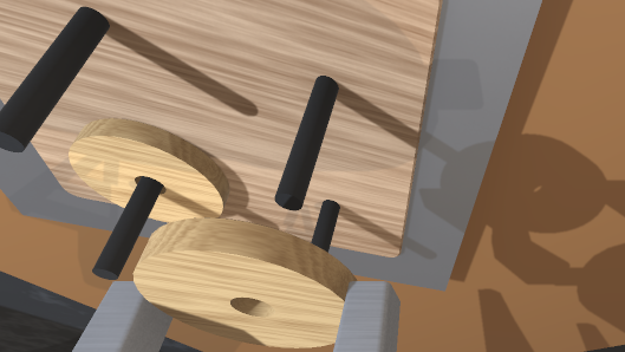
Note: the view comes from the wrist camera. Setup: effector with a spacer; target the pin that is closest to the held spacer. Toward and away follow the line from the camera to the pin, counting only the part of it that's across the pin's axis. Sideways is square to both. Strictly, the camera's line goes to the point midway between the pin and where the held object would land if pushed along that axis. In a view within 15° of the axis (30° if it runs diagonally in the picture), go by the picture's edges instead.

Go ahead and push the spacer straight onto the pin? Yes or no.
Yes. It's lined up and straight, so slide it straight on.
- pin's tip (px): (288, 202)
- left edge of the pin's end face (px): (274, 197)
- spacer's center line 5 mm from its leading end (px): (256, 295)
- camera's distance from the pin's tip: 15.0 cm
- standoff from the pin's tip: 22.9 mm
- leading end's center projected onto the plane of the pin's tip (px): (287, 202)
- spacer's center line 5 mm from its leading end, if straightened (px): (256, 295)
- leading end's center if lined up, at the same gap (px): (263, 277)
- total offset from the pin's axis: 0.2 mm
